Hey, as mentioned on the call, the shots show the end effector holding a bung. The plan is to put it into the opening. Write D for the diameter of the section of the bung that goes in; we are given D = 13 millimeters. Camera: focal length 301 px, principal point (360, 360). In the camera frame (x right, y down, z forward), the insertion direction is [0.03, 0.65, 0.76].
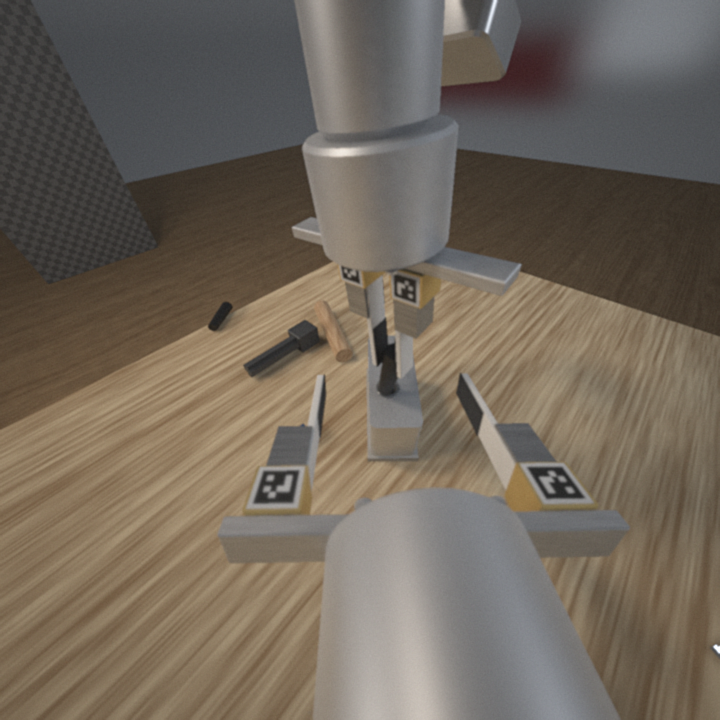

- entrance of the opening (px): (387, 387)
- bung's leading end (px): (385, 389)
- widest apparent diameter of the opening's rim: 18 px
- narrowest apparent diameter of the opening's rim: 15 px
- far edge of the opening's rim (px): (388, 379)
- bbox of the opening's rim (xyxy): [378, 379, 397, 394]
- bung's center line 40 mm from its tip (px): (394, 357)
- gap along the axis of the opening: 1 mm
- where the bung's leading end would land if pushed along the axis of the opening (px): (385, 390)
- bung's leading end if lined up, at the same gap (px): (387, 386)
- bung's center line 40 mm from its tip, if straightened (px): (387, 353)

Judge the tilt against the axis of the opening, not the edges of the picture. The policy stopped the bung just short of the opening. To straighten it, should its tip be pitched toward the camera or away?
Its tip should be pitched toward the camera.

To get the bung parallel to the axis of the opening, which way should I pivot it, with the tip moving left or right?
right

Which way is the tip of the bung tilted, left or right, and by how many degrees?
Left, 6 degrees
